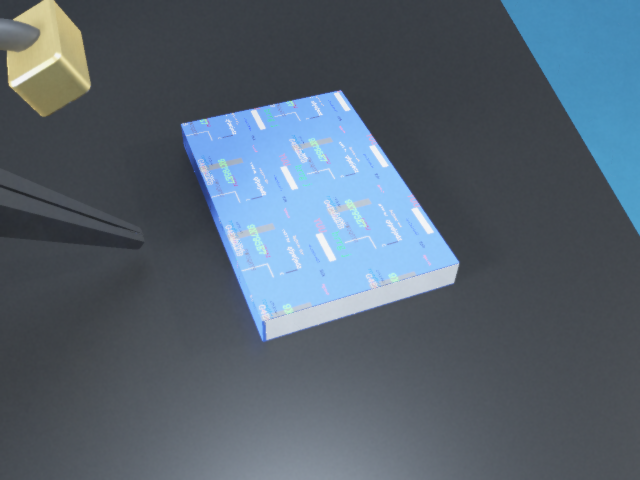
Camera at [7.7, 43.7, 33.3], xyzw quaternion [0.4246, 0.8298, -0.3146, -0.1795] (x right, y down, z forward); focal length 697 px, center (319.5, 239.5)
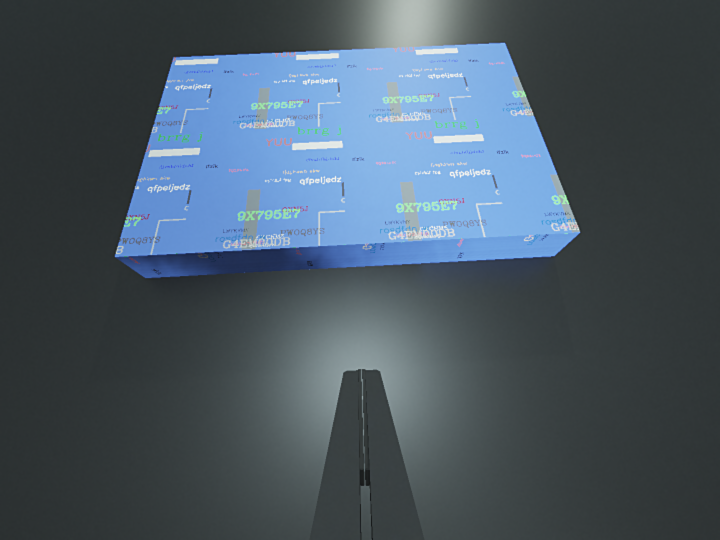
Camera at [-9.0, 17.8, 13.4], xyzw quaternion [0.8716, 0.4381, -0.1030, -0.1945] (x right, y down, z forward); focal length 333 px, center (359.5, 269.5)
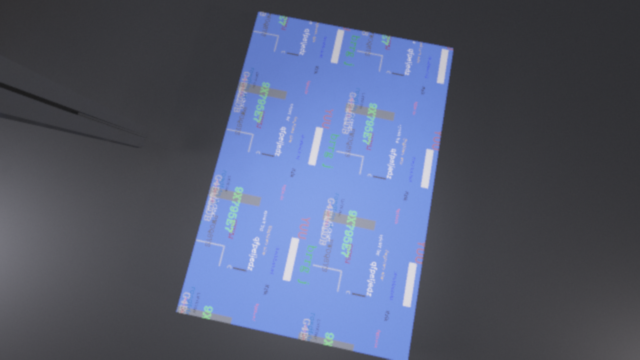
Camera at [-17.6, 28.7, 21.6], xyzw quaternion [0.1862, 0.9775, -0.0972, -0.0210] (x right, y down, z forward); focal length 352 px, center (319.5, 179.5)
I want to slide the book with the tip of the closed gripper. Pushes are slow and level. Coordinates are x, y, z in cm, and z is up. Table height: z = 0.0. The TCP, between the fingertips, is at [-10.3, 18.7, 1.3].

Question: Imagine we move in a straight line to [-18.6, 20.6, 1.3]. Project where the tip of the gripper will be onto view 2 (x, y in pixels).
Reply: [284, 195]

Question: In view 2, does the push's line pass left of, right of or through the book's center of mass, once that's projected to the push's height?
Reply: Left of it

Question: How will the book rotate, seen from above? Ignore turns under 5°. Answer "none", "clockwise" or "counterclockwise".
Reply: clockwise
